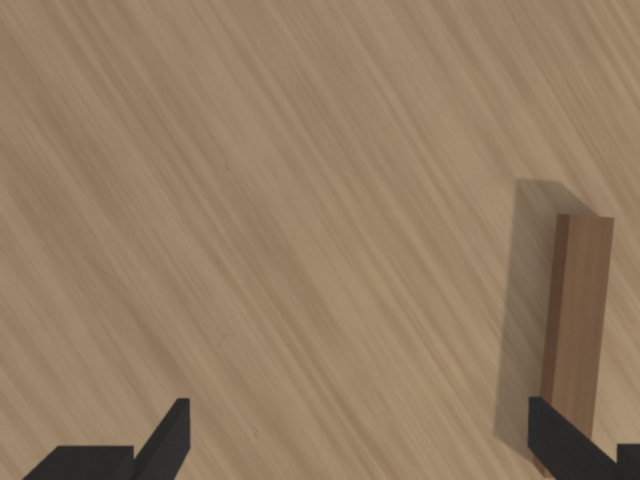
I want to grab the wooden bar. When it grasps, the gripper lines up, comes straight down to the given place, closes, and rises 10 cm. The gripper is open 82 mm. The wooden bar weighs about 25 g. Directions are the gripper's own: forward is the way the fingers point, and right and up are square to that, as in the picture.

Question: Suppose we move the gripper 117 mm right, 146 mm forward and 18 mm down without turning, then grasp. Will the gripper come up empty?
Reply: No

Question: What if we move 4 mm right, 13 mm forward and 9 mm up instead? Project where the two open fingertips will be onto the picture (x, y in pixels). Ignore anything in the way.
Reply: [216, 370] and [525, 369]

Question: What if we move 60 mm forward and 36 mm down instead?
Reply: [230, 456] and [462, 455]

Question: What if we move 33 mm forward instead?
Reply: [215, 380] and [487, 379]

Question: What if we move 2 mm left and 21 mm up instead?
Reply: [180, 337] and [520, 336]
